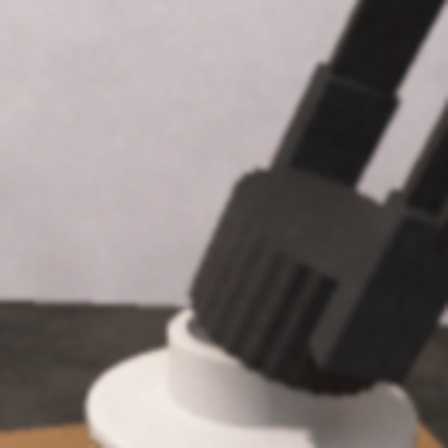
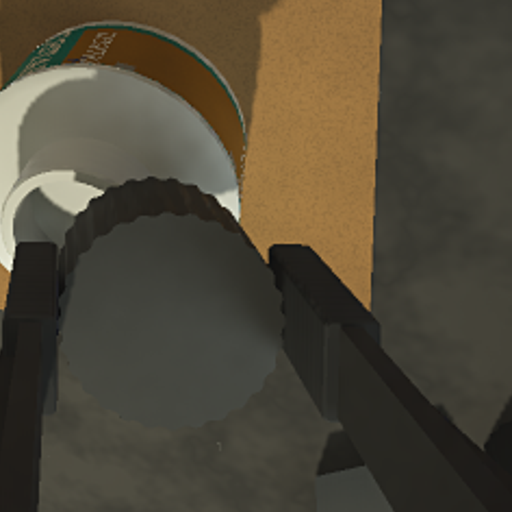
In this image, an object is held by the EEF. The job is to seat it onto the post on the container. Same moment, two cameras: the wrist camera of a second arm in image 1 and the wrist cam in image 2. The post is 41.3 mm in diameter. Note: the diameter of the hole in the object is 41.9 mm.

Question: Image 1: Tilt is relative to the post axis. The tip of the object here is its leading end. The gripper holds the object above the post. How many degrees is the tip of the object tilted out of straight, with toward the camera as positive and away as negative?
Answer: -11°

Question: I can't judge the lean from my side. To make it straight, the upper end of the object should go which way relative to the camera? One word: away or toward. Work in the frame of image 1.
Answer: away

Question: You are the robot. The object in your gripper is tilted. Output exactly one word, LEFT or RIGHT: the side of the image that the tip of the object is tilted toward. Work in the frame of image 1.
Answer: LEFT

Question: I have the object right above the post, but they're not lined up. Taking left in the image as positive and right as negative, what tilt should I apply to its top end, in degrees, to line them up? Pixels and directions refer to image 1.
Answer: 19°

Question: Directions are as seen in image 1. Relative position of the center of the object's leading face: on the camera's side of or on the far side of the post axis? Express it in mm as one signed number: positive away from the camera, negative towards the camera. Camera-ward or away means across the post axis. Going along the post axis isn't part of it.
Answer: -20.4

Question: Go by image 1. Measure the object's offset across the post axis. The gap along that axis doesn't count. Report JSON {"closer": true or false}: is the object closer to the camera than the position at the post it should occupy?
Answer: {"closer": true}
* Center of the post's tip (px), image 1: (258, 328)
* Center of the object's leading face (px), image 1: (288, 327)
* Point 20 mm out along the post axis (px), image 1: (264, 246)
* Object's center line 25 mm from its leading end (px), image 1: (337, 232)
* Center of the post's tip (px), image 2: (75, 239)
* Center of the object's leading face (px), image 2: (154, 271)
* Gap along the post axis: 8.5 mm
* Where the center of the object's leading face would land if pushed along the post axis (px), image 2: (159, 249)
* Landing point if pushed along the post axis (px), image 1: (285, 364)
